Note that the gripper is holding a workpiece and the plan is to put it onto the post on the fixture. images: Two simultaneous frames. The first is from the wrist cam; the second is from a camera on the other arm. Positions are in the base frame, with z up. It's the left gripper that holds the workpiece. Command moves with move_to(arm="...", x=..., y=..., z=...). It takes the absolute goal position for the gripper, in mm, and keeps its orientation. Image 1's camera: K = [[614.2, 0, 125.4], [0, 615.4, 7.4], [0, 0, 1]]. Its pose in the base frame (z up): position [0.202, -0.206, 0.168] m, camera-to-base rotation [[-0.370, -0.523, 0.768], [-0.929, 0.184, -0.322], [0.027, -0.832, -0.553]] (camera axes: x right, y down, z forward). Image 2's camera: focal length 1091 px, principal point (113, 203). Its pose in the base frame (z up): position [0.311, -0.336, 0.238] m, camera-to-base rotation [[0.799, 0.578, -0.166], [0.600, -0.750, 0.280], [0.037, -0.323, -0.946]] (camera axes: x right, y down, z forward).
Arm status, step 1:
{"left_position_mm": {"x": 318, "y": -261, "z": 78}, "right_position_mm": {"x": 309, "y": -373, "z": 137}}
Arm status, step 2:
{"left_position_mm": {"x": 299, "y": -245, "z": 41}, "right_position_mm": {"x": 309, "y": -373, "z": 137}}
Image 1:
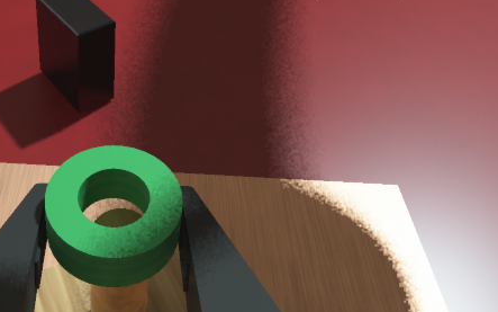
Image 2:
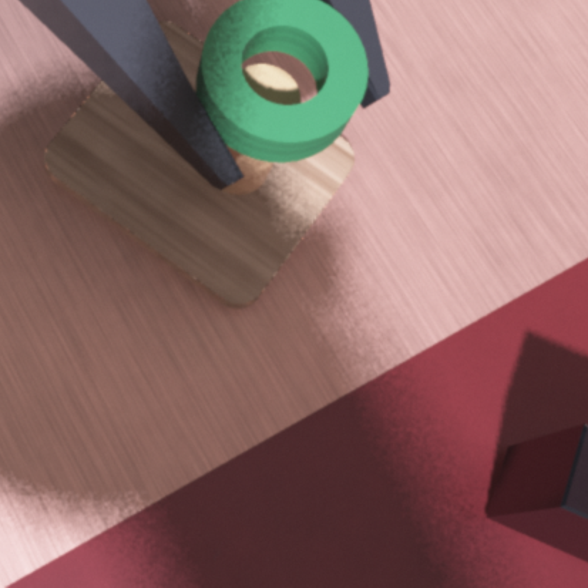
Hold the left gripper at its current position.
move_to(arm="left", x=299, y=-245, z=41)
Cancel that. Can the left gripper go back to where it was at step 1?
move_to(arm="left", x=318, y=-261, z=78)
